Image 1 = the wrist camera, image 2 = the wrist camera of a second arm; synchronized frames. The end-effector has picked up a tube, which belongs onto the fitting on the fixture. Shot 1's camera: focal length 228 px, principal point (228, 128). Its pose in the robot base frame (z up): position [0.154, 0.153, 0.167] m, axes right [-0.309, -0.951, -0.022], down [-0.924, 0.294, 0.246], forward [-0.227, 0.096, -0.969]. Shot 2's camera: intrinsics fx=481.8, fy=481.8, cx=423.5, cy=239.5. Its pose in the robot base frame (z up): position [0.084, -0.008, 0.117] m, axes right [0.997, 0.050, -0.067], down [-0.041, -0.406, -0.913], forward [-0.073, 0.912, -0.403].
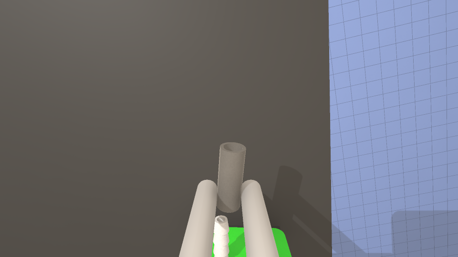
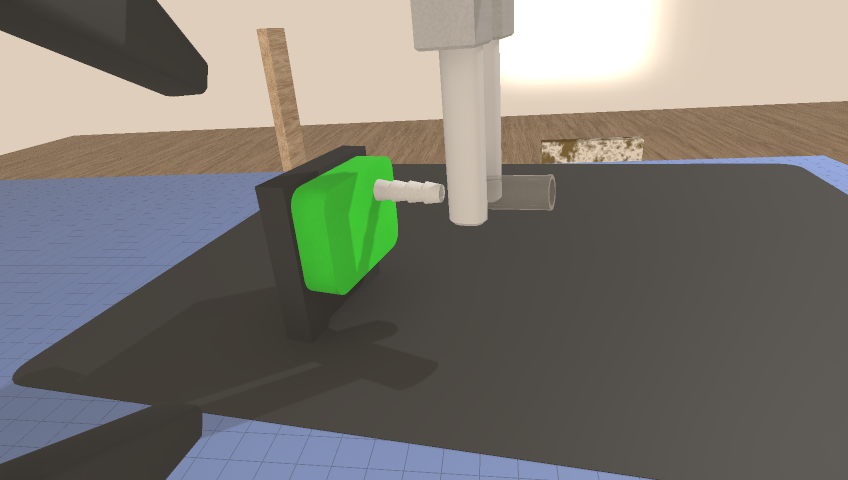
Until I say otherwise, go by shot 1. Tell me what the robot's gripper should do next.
Swing the tube's back end 4° left and 5° away from the camera, pivoting on its leading end. Move the tube 4.1 mm left and 2.7 mm away from the camera. Then slide it straight on.
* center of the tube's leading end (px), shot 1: (228, 205)
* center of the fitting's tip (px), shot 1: (220, 219)
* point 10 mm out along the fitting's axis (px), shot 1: (220, 204)
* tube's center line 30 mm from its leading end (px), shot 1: (232, 156)
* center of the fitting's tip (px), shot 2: (441, 193)
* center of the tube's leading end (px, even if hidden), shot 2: (463, 192)
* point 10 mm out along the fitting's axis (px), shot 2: (464, 194)
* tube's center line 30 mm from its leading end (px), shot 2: (538, 192)
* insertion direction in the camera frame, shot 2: [-0.93, -0.09, 0.35]
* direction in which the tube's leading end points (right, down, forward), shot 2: [-0.90, -0.05, 0.44]
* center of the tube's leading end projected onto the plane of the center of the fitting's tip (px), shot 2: (438, 191)
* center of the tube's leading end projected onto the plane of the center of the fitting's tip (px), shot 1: (228, 222)

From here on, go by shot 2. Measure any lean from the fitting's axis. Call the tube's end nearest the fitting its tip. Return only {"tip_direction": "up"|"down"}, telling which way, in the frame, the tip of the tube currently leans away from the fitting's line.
{"tip_direction": "down"}
